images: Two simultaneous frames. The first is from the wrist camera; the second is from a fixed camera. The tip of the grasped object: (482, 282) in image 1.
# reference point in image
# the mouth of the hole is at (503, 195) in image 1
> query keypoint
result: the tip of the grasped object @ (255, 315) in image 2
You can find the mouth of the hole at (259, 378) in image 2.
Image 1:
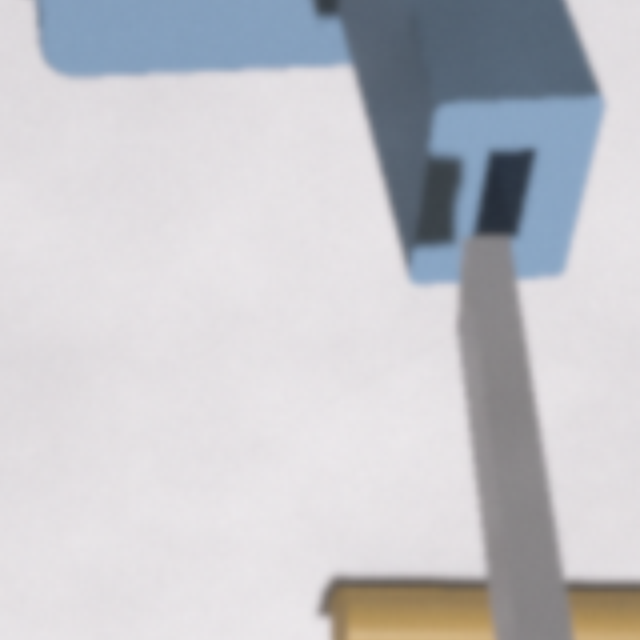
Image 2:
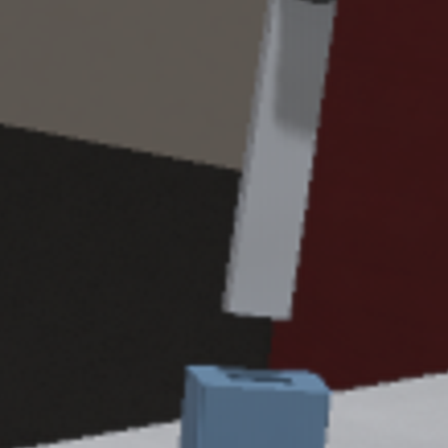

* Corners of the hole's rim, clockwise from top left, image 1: (488, 150), (537, 148), (518, 237), (471, 240)
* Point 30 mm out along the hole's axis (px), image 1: (598, 493)
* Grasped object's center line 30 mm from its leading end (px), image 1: (525, 588)
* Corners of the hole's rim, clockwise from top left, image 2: (224, 374), (288, 378), (293, 383), (229, 379)
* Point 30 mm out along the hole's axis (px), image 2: (283, 168)
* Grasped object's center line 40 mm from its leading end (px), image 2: (297, 32)
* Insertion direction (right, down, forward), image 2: [-0.05, 0.97, 0.22]
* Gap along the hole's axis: 8 mm
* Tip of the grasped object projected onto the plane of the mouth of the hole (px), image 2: (248, 373)
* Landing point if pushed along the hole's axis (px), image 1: (459, 205)

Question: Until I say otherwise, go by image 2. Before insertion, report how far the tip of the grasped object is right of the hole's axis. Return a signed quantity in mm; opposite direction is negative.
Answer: -2

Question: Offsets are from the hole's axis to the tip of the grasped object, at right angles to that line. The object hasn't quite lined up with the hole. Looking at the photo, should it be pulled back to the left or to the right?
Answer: It should be pulled back to the right.

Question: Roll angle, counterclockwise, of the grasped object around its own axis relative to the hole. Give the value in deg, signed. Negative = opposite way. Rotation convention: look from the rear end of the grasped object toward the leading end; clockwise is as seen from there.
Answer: 4

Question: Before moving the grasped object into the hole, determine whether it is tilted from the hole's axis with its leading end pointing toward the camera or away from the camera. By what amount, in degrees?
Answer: Toward, 8°

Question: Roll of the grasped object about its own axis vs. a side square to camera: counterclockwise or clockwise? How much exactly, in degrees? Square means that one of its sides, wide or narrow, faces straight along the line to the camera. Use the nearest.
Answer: Unclear from this view: probably between 11° counterclockwise and 42° counterclockwise. I'd look again from closer, or from another side.

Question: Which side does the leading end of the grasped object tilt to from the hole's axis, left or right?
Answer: Left

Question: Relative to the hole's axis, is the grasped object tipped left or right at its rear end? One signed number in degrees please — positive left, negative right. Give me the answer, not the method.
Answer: -2

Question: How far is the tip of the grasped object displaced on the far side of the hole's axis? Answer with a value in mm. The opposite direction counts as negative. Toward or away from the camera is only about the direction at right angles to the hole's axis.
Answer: 3

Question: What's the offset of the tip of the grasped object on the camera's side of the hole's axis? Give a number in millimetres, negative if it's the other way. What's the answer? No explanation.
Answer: -3
